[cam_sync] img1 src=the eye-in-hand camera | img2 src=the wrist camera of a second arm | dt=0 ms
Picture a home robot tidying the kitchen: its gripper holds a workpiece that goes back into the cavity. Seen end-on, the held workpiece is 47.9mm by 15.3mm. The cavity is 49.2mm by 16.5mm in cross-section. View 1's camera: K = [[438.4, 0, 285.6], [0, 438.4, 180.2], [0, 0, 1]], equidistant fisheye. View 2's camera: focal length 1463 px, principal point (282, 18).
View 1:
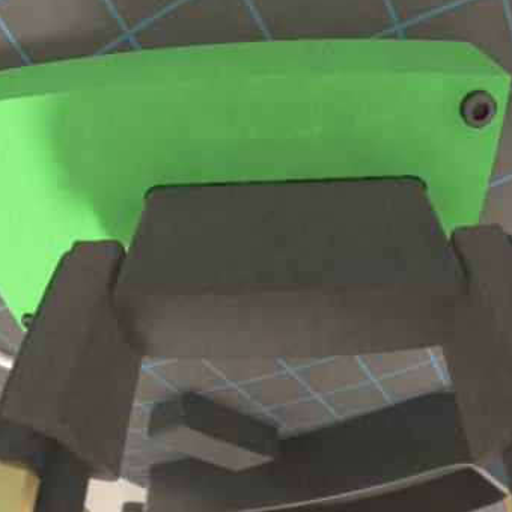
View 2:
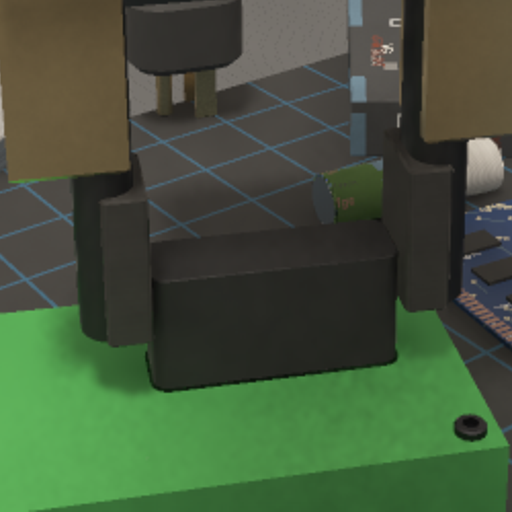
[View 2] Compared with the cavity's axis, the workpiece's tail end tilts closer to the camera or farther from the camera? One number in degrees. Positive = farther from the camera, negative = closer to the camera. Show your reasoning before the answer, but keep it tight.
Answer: Leading end at (271, 354)
20 mm back along its center line: (270, 265)
If it were straight, that would be at (270, 265)
The difference has a component of 0.0 px closer to the camera
At about 2.67 px/mm, that's 0.0 / 2.67 = 0.0 mm
Its tail end leans asin(0.0 / 20) = 0° that way
Answer: 0
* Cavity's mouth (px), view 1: (286, 219)
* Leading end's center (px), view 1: (286, 219)
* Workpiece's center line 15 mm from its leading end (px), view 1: (289, 283)
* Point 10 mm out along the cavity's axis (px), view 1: (288, 259)
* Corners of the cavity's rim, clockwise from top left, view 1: (139, 185), (430, 173), (416, 246), (159, 256)
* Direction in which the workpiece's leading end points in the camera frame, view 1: [-0.02, -0.56, 0.83]
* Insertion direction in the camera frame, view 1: [-0.02, -0.56, 0.83]
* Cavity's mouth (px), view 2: (271, 354)
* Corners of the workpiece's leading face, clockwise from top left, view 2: (146, 347), (379, 319), (399, 361), (155, 391)
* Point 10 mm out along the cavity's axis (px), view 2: (271, 311)
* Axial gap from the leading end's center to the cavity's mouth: 0.1 mm
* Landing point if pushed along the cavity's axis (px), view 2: (271, 354)
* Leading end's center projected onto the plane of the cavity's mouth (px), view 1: (286, 218)

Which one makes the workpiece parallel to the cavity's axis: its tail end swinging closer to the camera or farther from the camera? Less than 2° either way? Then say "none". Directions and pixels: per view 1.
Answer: none
